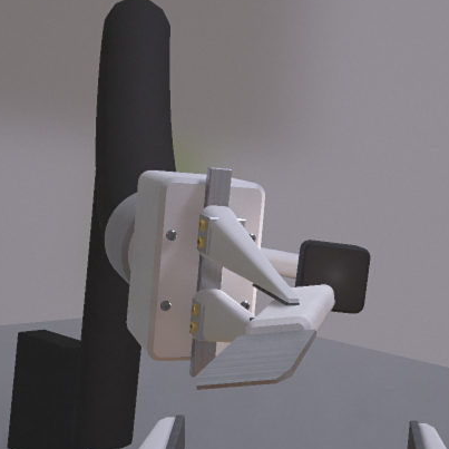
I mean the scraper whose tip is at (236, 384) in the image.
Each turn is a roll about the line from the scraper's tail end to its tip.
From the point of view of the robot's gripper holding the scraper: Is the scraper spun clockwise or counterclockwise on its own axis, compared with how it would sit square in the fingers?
clockwise

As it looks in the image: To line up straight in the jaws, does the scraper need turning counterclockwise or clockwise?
clockwise

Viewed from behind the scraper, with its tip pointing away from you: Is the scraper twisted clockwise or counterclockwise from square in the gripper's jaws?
clockwise

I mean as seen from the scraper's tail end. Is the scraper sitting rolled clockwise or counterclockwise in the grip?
clockwise
